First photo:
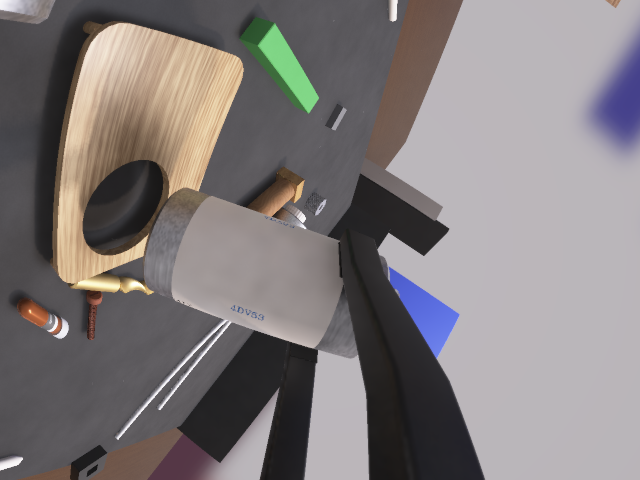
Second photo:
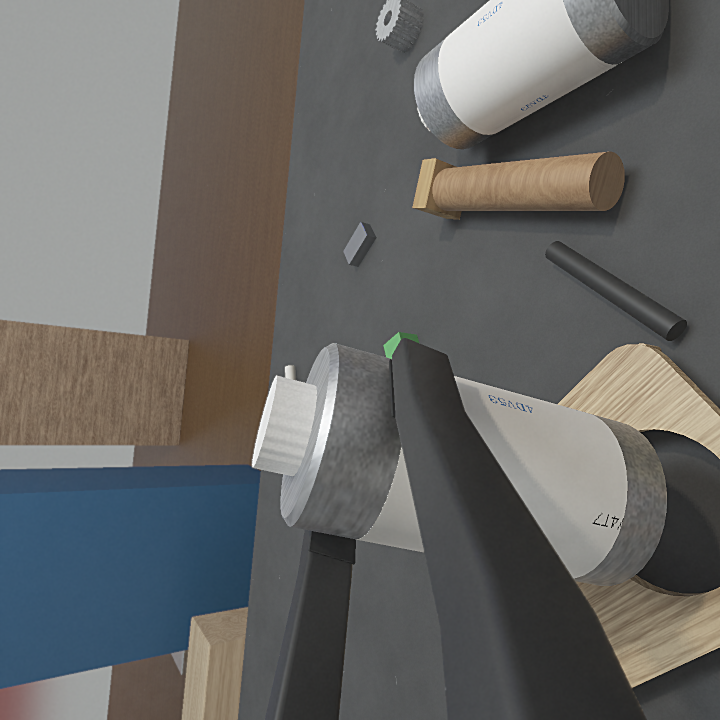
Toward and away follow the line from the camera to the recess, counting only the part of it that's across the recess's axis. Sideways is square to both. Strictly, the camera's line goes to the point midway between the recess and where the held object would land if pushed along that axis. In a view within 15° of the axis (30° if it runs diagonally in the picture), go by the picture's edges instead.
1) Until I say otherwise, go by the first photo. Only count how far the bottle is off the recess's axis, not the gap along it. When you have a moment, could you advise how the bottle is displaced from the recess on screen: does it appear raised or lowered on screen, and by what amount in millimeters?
Raised, 3 mm

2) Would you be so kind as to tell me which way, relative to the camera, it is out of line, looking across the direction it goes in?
Away from the camera

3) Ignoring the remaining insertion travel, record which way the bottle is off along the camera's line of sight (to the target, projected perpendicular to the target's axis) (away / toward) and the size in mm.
Away, 4 mm

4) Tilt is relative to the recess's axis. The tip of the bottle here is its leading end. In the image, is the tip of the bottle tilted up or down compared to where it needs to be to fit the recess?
down

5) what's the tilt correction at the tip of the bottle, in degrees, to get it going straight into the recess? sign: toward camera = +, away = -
-11.3°

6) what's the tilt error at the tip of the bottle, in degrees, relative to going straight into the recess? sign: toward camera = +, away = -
+11.3°
